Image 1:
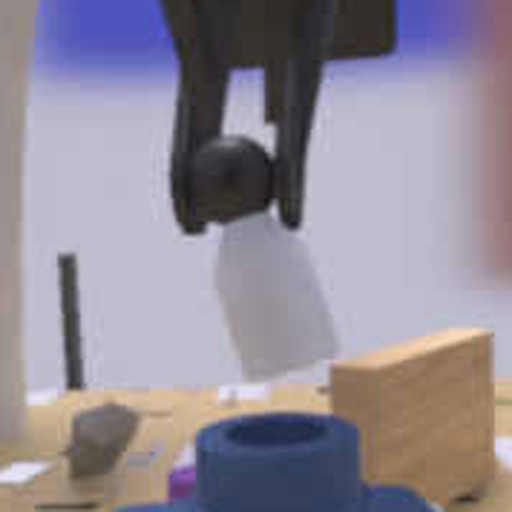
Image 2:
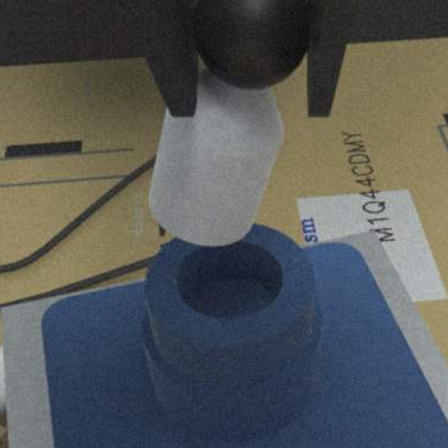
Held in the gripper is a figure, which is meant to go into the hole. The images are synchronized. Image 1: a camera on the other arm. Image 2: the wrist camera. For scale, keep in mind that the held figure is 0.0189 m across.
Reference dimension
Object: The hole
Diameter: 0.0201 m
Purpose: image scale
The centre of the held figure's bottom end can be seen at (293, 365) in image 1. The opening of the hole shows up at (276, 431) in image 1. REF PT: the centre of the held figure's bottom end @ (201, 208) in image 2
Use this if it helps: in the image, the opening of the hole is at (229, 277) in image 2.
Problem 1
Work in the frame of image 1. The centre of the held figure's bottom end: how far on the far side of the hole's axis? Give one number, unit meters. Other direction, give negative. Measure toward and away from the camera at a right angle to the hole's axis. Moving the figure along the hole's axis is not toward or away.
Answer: -0.0047
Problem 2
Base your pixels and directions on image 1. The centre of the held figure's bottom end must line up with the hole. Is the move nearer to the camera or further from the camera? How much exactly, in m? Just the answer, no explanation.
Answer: Further, 0.0047 m
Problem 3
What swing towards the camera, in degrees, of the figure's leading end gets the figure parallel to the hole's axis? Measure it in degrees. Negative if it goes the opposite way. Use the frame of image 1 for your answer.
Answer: -3
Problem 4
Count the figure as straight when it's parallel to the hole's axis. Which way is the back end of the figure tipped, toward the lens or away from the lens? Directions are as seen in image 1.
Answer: Away from the lens
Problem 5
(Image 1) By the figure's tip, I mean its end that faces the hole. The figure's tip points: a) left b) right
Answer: b
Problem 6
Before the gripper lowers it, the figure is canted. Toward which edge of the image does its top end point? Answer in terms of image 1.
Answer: Left
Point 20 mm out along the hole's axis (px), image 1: (271, 328)
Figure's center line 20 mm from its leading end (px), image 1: (260, 262)
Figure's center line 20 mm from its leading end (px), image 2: (227, 117)
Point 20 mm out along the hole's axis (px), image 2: (224, 196)
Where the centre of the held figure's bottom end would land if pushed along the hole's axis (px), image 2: (206, 262)
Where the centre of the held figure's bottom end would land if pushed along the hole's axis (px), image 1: (296, 437)
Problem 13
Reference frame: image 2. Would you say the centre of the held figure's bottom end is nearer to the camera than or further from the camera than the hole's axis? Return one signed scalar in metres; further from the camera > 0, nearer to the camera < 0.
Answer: 0.0045
